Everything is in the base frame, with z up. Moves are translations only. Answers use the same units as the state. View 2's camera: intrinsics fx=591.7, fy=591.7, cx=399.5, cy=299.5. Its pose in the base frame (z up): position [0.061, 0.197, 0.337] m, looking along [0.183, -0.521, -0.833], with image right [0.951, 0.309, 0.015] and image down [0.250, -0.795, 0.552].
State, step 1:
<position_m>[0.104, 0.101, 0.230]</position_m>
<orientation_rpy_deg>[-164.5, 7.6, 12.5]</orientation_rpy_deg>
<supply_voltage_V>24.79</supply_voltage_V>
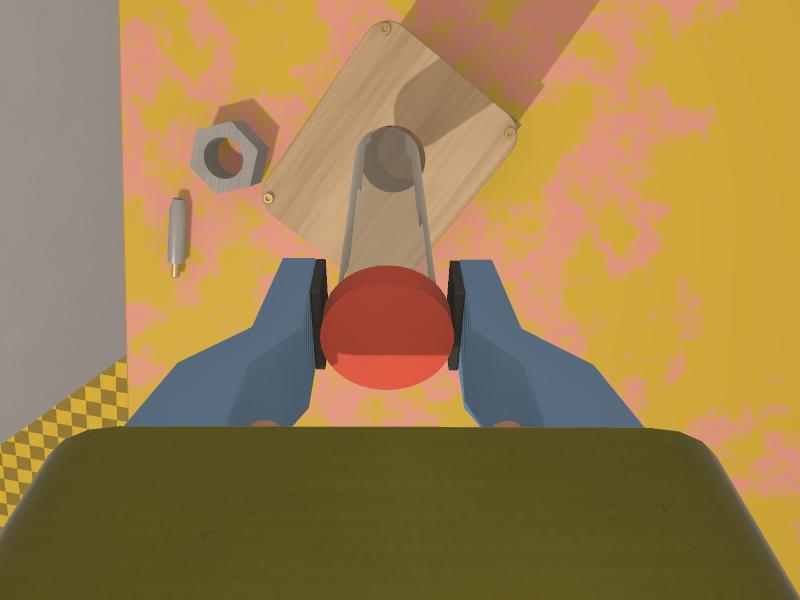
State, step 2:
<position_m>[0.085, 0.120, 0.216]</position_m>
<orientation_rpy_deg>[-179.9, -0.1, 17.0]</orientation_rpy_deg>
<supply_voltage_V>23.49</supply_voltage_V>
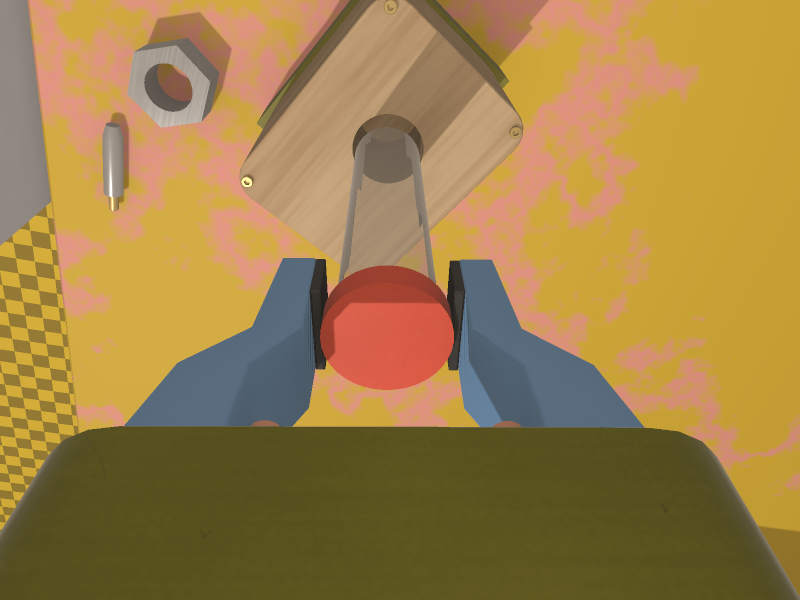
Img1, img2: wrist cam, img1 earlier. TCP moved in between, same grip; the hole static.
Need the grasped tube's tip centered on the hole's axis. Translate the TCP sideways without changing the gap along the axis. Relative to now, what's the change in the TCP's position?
[0.000, 0.001, 0.000]
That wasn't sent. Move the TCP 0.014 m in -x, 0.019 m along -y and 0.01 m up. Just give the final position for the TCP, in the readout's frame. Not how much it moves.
[0.071, 0.101, 0.226]
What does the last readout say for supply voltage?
23.49 V
